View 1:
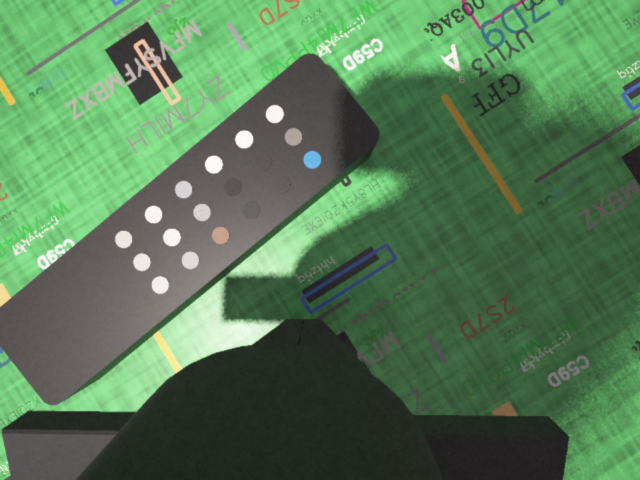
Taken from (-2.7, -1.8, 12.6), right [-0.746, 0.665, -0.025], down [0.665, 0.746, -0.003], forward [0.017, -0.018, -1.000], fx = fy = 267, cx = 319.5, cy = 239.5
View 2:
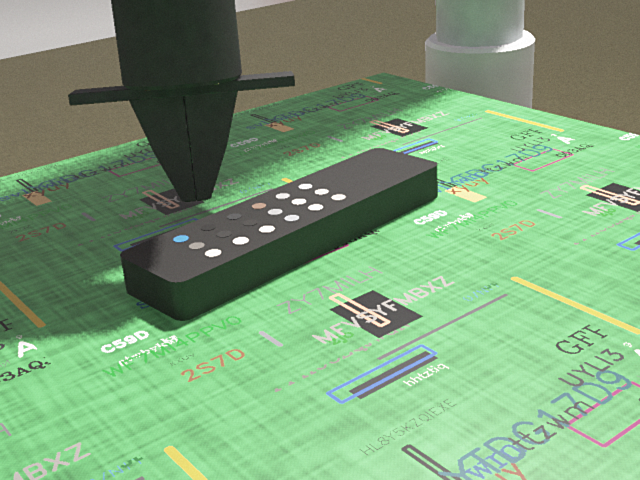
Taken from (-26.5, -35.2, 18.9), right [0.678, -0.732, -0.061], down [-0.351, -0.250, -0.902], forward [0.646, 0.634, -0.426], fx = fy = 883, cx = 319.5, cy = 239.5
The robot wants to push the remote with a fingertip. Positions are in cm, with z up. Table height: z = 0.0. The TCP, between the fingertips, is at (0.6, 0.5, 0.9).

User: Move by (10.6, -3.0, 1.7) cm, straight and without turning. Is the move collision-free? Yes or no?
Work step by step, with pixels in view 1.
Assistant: Path of the gripper's tip: (304, 330) to (43, 466)
Height above the table: 0.9 cm to 2.6 cm
Nothing is in the way.
Answer: Yes

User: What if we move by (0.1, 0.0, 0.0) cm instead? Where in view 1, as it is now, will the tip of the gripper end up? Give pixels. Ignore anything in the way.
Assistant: (303, 331)

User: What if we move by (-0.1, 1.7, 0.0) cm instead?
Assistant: (331, 357)

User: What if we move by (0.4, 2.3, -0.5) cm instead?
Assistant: (331, 370)

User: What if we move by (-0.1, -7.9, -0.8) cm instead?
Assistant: (197, 197)
